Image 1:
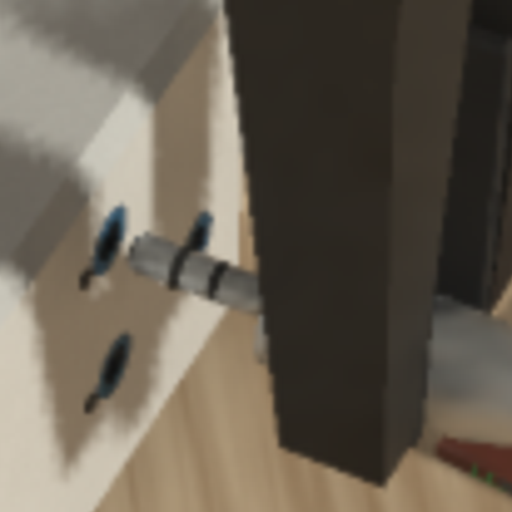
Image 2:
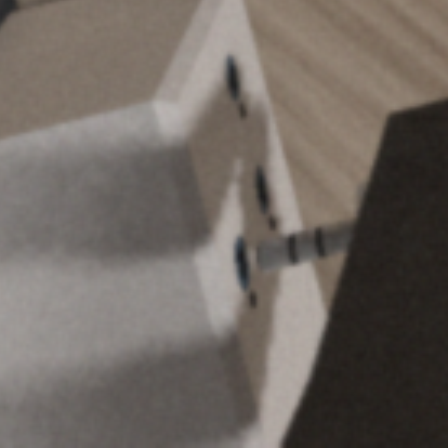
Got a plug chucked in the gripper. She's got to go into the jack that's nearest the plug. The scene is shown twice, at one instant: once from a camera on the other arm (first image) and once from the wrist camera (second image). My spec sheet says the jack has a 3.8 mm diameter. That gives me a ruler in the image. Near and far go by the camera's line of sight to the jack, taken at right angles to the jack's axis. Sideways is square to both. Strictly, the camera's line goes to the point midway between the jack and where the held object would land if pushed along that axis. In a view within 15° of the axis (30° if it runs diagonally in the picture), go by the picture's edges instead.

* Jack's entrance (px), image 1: (109, 240)
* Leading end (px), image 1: (134, 249)
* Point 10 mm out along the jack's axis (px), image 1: (215, 280)
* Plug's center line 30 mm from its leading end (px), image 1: (455, 370)
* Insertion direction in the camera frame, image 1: [-0.89, -0.40, 0.22]
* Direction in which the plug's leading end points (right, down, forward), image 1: [-0.89, -0.39, 0.23]
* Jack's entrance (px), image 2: (241, 263)
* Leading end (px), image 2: (259, 257)
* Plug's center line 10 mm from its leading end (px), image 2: (336, 238)
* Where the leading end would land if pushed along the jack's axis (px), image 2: (241, 262)
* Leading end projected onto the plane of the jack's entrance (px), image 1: (110, 240)
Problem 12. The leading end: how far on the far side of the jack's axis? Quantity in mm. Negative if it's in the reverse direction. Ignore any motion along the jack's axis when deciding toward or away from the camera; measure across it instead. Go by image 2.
0.0
